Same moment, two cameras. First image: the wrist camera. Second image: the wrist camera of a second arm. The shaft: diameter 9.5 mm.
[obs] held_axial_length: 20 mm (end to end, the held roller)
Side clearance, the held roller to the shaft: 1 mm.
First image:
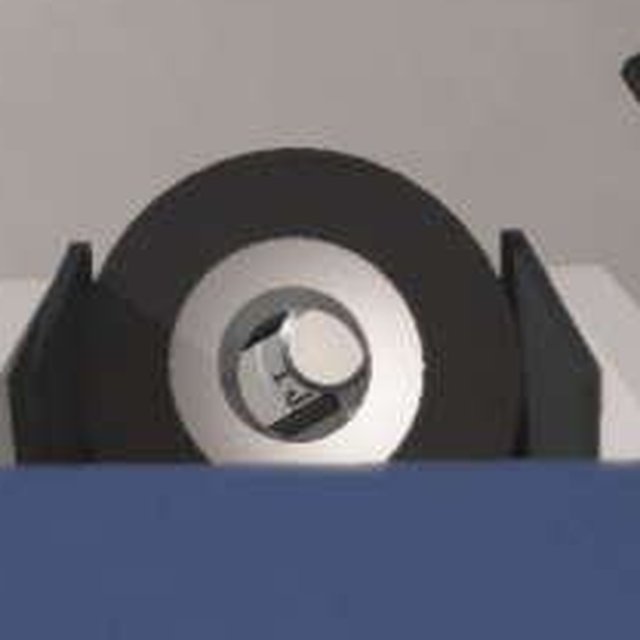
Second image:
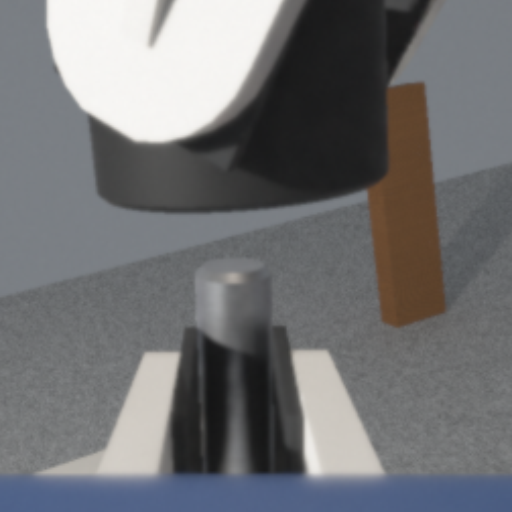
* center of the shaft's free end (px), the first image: (326, 345)
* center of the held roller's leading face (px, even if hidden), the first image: (302, 372)
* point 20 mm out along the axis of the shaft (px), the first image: (332, 339)
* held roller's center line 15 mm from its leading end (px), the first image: (296, 366)
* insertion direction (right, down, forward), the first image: [0.10, 0.21, 0.97]
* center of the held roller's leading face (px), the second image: (240, 184)
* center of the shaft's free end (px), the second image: (233, 265)
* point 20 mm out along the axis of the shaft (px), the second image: (228, 100)
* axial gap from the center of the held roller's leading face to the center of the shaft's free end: 10.6 mm
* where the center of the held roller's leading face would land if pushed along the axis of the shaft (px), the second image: (242, 272)
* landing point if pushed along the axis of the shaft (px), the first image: (301, 372)
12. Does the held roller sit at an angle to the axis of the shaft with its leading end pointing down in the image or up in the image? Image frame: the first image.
down
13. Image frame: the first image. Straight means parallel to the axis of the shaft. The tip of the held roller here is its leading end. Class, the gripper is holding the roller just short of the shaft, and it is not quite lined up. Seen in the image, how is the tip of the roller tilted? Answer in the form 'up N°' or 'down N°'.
down 2°
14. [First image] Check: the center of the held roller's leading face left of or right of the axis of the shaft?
left
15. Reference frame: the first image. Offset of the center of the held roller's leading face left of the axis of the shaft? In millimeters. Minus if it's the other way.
2.5
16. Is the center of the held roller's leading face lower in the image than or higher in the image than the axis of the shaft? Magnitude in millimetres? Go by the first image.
lower, 2.7 mm
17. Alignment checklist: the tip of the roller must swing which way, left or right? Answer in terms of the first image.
left
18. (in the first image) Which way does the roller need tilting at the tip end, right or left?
Left
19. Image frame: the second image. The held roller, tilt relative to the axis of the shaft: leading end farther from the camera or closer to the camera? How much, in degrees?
farther, 1°
